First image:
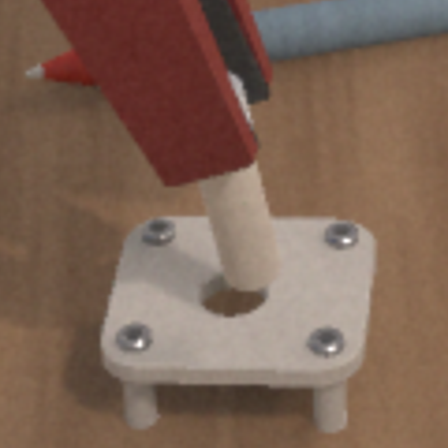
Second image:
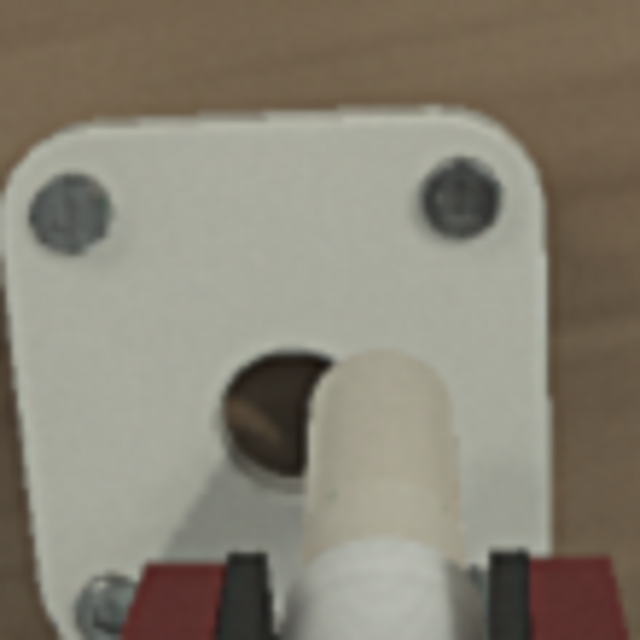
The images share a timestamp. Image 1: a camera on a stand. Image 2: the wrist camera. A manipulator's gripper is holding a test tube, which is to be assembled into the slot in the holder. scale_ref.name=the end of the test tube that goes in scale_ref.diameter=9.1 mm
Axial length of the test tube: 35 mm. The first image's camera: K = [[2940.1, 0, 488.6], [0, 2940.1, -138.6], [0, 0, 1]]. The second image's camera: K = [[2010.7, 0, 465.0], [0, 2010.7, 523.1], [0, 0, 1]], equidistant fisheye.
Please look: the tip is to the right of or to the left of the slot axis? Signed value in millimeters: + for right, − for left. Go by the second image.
5.5
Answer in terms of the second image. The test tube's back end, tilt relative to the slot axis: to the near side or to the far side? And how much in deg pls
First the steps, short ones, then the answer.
If it were straight, the test tube would be seen about 20° from end-on
It's seen about 28° from end-on
Its back end leans 28 - 20 = 8° to the far side, so its tip points to the near side
Final answer: 8° to the far side
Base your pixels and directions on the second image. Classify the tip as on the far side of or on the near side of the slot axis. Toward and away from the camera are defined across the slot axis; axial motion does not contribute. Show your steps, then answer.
The second image: tip at (381, 406), slot at (292, 425)
The first image: tip at (254, 273), slot at (232, 292)
Let g be the gap along the axis, d the offset away from the second image's camera, and s the offset to the right in the second image
s ≈ 5.5 mm
In the second image it looks -2.7 mm out along the axis: 0.36 g + 0.93 d - 0.05 s = -2.7
In the first image it looks 2.6 mm out along the axis: 0.78 g + 0.26 d - 0.57 s = 2.6
Solving: g = 9.4 mm, d = -6.3 mm
Final answer: Near side
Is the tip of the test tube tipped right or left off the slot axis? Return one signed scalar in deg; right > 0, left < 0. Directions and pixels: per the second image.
-5
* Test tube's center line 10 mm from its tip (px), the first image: (241, 224)
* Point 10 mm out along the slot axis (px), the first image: (229, 242)
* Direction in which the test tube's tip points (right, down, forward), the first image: [0.16, 0.82, 0.55]
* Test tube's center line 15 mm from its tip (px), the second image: (382, 529)
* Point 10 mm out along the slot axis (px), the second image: (278, 479)
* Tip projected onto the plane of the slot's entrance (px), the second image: (389, 358)
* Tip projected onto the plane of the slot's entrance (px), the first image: (257, 322)
